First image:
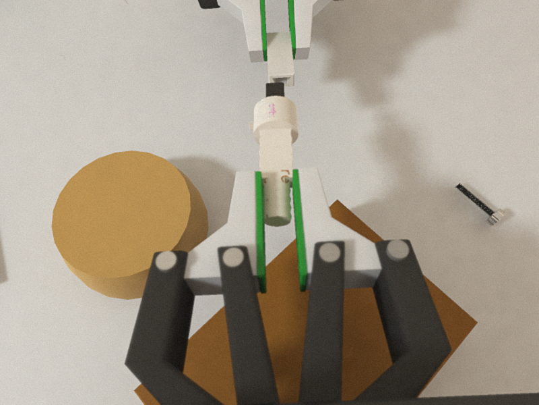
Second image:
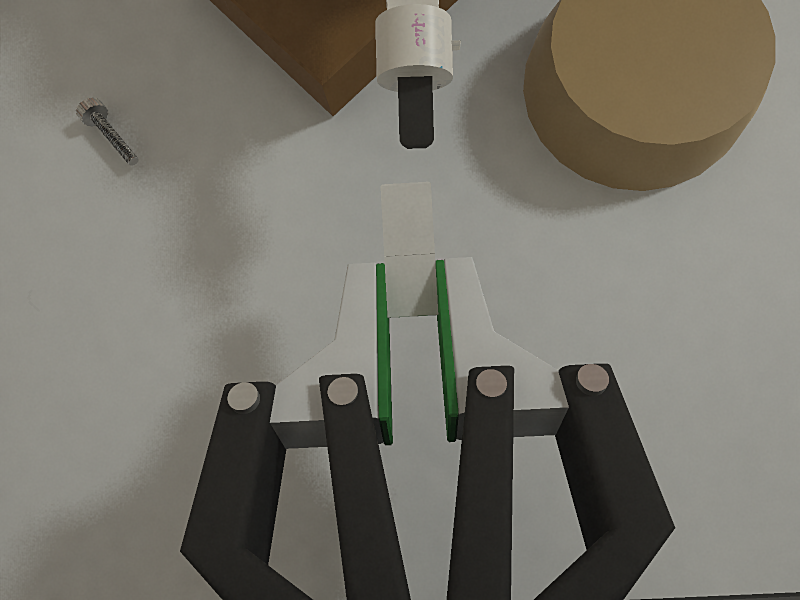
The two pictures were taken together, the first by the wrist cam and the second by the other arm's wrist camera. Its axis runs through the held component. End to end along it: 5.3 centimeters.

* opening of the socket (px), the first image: (281, 81)
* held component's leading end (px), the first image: (275, 85)
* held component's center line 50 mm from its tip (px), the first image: (277, 213)
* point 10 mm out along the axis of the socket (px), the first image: (282, 101)
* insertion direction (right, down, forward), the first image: [-0.03, -0.84, 0.54]
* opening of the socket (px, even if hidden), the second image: (405, 186)
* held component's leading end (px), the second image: (416, 146)
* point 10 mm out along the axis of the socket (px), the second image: (402, 132)
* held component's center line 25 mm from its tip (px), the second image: (412, 7)
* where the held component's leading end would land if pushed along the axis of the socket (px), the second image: (418, 180)
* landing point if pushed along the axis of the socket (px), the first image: (274, 73)

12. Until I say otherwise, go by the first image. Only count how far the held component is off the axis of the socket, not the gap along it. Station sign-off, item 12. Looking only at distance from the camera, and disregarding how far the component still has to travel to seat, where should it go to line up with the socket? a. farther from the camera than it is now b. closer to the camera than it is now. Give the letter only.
a

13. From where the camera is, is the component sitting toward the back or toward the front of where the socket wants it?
front

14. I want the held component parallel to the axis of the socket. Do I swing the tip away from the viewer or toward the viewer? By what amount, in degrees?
toward, 1 degree

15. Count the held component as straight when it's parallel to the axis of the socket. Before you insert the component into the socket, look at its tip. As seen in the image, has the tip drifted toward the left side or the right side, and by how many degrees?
The right side, 2 degrees

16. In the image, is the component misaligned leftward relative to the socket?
Yes

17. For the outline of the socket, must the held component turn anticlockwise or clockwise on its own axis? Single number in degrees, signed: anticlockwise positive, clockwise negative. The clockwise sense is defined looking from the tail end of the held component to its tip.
0
